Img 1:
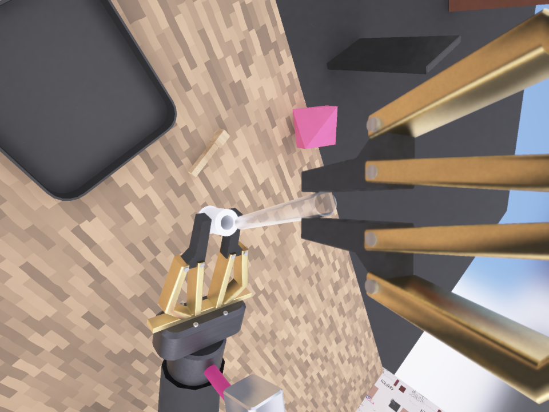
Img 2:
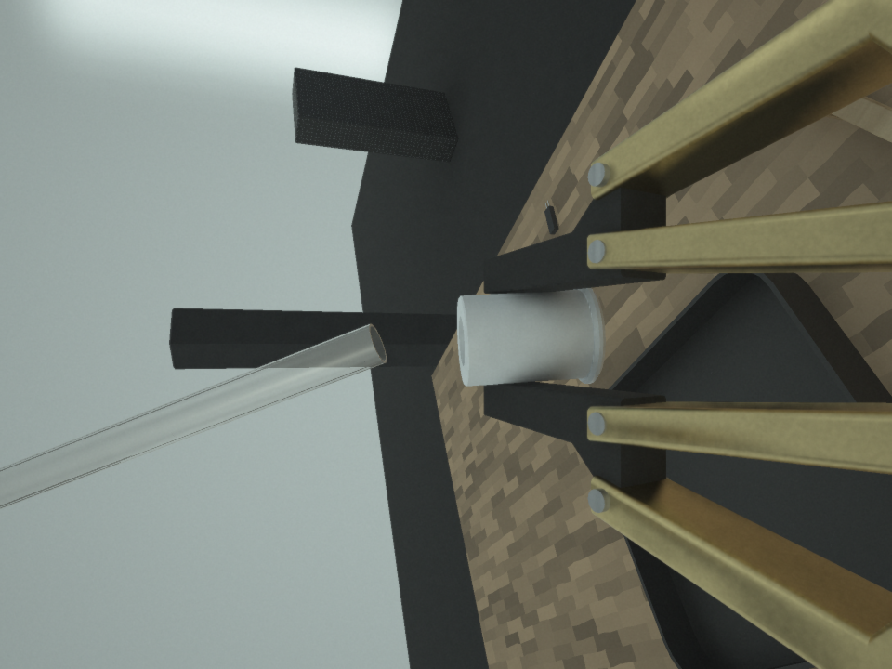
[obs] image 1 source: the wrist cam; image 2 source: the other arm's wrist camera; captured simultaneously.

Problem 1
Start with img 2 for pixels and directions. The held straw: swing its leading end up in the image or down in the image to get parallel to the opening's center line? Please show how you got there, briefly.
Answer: Leading end at (378, 343)
50 mm back along its center line: (206, 409)
If it were straight, that would be at (177, 355)
The difference has a component of 57.3 px down in the image
At about 3.86 px/mm, that's 57.3 / 3.86 = 14.8 mm
Its back end leans asin(14.8 / 50) = 17° that way, so its leading end points up in the image
So: down
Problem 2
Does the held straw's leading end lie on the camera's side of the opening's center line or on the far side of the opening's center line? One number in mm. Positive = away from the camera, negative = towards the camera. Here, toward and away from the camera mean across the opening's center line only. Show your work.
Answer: Img 2: leading end at (378, 343), opening at (461, 341)
Img 1: leading end at (241, 222), opening at (227, 222)
Let g be the gap along the axis, d the offset away from img 2's camera, and s the offset downward in img 2
s ≈ -0.7 mm
In img 2 it looks 21.6 mm out along the axis: 0.99 g + 0.1 d = 21.6
In img 1 it looks -1.6 mm across the axis (down is positive): -0.95 d + 0.3 s = -1.6
Solving: g = 21.7 mm, d = 1.5 mm
So: 1.5
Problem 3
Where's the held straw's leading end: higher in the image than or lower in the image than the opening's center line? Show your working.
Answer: Leading end at (378, 343), opening at (461, 341)
Gap along the axis ≈ 21.6 mm
Pushed straight in, it lands at (461, 338)
Its miss has a component of 2.7 px up in the image
Scale that way ≈ 3.85 px/mm
Offset = 2.7 / 3.85 = 0.7 mm
So: higher
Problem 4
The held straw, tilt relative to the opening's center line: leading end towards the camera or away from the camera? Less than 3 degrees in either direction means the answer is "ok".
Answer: towards
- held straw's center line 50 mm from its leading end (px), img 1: (258, 218)
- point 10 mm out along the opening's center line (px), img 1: (233, 223)
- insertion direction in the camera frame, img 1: [-0.62, -0.05, 0.79]
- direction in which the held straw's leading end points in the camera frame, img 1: [-0.33, 0.09, 0.94]
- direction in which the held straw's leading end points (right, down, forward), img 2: [0.93, -0.35, -0.10]
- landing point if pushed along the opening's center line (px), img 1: (227, 220)
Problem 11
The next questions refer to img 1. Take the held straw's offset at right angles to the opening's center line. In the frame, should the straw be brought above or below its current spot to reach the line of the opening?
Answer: Below
